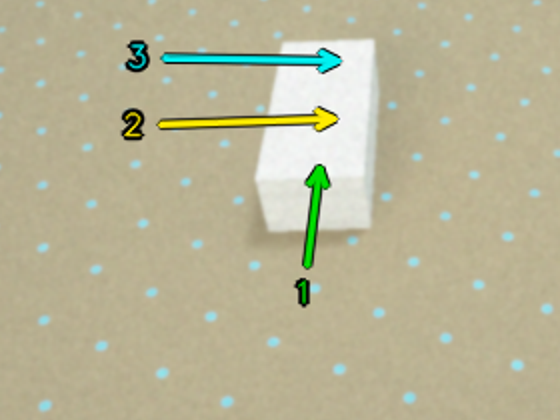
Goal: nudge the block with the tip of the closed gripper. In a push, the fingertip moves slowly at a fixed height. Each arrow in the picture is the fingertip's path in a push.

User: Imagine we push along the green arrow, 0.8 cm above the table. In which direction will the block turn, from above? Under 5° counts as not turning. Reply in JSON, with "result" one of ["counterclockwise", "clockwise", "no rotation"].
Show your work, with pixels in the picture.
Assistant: The push goes from (307, 265) to (319, 168).
In the picture, it goes mostly up.
The center of mass is at (324, 130).
The push's line passes through the center of mass.
Pushing up, through the center of mass, slides it with almost no turn.
Answer: {"result": "no rotation"}
